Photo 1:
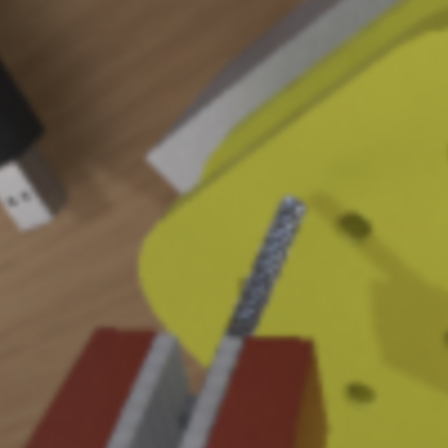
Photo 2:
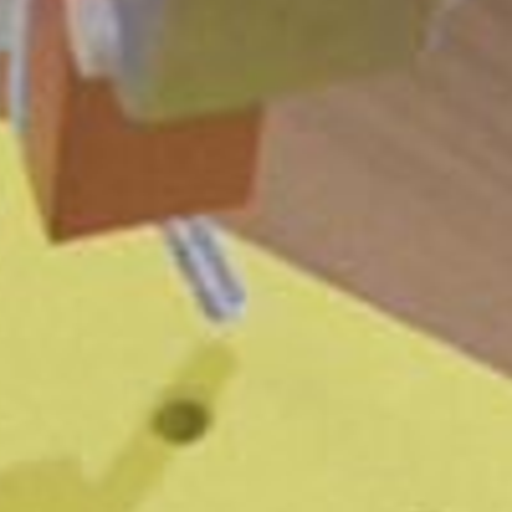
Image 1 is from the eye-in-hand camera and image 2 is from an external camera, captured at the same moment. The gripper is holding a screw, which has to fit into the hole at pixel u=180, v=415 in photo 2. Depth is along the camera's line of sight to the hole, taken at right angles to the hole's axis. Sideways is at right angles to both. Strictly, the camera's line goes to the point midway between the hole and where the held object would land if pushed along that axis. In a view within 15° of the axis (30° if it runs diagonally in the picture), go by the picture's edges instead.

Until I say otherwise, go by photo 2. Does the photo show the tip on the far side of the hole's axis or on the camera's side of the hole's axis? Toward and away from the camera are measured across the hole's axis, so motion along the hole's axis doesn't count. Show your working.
Photo 2: tip at [224, 304], hole at [180, 415]
Photo 1: tip at [293, 203], hole at [354, 229]
Let g be the gap along the axis, d the offset away from photo 2's camera, and s the offset to the right in photo 2
s ≈ 2.6 mm
In photo 2 it looks 6.4 mm out along the axis: 0.64 g + 0.77 d = 6.4
In photo 1 it looks -6.7 mm across the axis (right is positive): -0.97 d - 0.24 s = -6.7
Solving: g = 2.5 mm, d = 6.3 mm
So: Far side
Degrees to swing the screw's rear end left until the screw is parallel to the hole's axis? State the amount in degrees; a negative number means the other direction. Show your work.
Tip at [224, 304]
10 mm back along its center line: [168, 202]
If it were straight, that would be at [222, 189]
The difference has a component of 54.5 px left
At about 17.58 px/mm, that's 54.5 / 17.58 = 3.1 mm
Its rear end leans asin(3.1 / 10) = 18° that way, so its tip points right
So: -18
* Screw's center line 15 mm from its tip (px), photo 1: [242, 324]
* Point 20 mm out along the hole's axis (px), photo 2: [176, 182]
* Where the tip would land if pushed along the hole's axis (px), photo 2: [224, 331]
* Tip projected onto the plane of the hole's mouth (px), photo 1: [302, 190]
